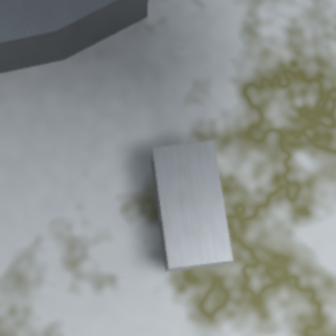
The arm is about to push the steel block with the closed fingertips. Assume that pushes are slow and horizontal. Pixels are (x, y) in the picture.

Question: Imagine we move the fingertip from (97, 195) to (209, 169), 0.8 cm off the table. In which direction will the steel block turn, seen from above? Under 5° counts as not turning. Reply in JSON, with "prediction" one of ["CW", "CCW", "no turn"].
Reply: {"prediction": "CW"}
